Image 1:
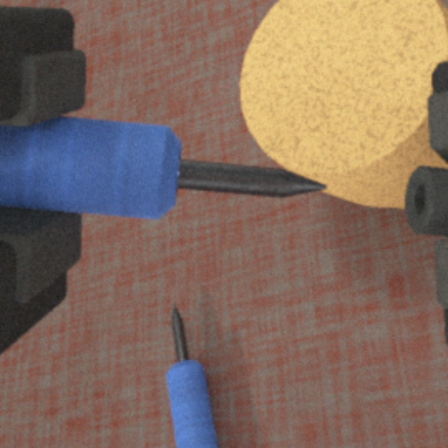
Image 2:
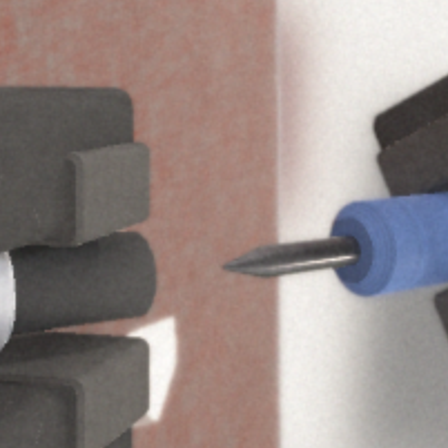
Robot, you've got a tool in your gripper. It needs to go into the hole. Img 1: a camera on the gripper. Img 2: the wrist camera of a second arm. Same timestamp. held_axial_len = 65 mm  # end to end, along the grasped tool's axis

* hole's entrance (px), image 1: (416, 198)
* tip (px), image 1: (326, 187)
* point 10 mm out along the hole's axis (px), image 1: (345, 190)
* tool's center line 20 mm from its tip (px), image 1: (178, 173)
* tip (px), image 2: (222, 267)
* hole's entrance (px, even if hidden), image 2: (139, 273)
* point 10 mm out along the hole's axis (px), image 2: (224, 263)
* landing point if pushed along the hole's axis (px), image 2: (127, 278)
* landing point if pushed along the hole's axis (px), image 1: (407, 196)

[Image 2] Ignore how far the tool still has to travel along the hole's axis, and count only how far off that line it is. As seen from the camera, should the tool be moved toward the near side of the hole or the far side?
near

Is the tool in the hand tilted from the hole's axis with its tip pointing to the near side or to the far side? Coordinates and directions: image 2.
near side

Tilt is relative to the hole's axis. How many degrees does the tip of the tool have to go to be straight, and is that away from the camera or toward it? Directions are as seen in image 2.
8°, away from the camera

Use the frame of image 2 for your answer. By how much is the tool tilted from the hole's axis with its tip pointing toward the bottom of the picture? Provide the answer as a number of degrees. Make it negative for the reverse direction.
1
